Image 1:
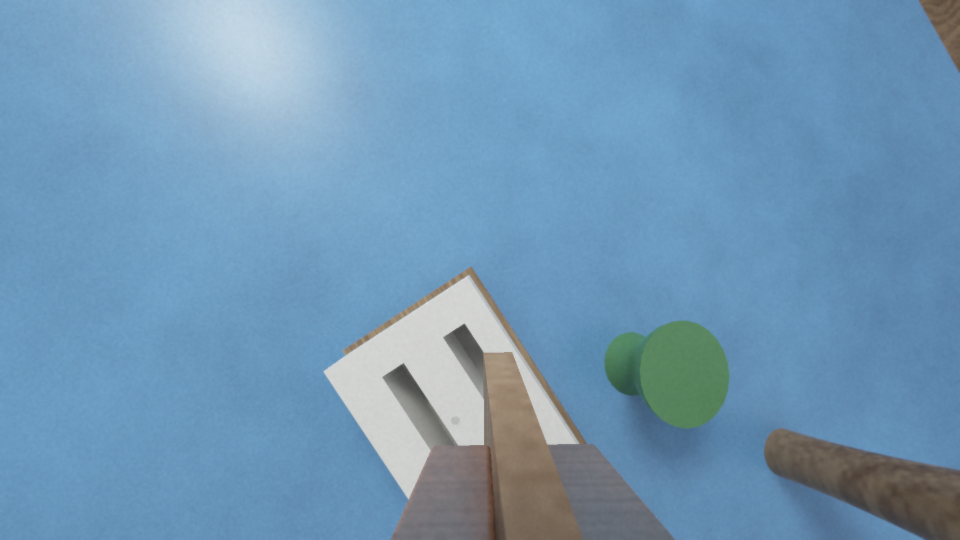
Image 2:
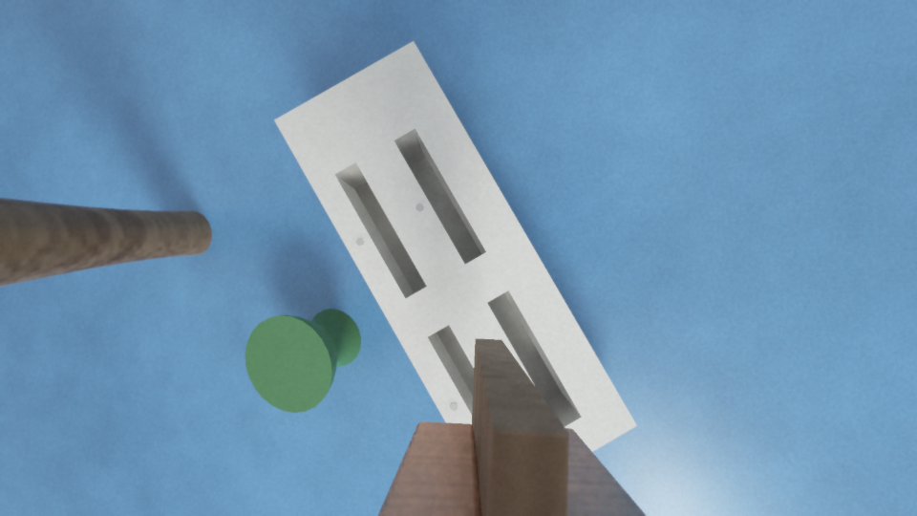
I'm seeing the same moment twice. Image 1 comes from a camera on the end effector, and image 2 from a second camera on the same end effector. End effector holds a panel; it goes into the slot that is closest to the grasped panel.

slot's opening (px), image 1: (495, 393)
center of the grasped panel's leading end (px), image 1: (498, 451)
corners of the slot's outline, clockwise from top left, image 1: (442, 337), (464, 323), (547, 449), (525, 463)
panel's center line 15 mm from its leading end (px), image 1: (506, 515)
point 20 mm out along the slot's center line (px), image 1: (500, 430)
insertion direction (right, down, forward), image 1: [-0.01, -0.02, 1.00]
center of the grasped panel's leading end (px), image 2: (484, 437)
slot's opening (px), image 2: (474, 394)
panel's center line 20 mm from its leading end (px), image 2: (493, 503)
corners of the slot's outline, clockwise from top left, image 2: (427, 337), (448, 324), (521, 452), (500, 464)
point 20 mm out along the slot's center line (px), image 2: (478, 430)
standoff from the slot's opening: 25.4 mm
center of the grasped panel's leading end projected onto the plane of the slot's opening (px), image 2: (477, 389)
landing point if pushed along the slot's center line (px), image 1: (492, 398)
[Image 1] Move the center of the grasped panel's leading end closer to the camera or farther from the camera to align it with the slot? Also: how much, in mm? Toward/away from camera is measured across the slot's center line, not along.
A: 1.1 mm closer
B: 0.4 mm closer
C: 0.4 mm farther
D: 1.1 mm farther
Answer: A
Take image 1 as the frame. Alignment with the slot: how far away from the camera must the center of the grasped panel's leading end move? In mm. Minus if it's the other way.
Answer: -1.1
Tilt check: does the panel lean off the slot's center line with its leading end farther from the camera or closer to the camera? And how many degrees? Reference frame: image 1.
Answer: closer, 3.6°
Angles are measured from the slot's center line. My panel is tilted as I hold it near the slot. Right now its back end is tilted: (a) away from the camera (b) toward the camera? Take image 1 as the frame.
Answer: a
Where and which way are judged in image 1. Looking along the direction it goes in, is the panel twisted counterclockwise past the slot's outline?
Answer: No.
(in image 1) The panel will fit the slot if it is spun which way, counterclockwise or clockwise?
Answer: counterclockwise
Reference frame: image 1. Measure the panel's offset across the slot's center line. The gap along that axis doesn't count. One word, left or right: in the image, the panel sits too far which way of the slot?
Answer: left
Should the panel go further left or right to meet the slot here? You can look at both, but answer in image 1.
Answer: right
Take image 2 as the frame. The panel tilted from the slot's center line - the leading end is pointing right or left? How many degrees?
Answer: right, 0.4°
